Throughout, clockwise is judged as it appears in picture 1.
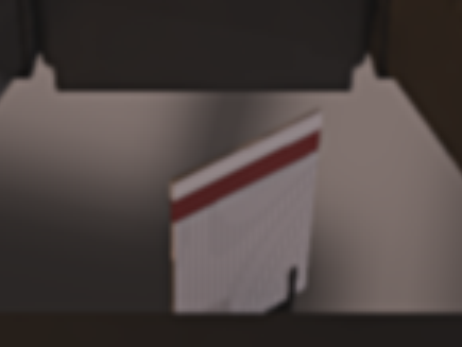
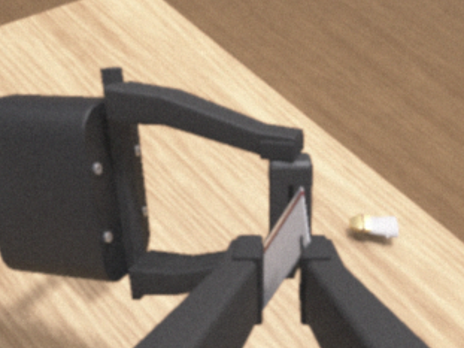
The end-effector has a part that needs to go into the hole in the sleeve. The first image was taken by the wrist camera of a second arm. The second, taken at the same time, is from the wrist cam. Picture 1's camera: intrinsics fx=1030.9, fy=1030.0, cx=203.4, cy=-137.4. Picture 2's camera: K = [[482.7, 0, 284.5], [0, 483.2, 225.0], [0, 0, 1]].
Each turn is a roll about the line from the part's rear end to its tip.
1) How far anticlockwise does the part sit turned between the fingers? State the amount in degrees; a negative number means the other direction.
31
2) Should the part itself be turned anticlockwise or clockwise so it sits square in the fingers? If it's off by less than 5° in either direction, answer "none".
clockwise
